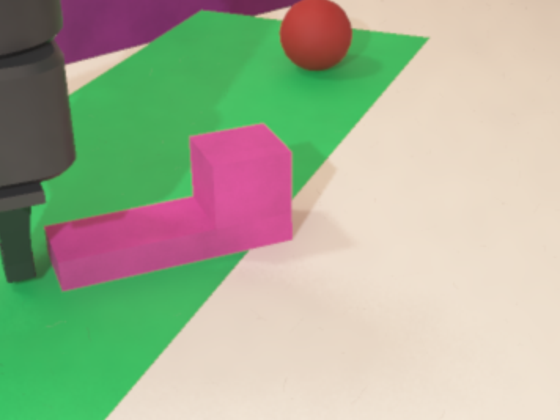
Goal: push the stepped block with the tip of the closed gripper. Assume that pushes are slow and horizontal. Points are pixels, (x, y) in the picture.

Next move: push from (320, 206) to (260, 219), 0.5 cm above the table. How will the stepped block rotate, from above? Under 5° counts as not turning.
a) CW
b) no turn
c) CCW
b
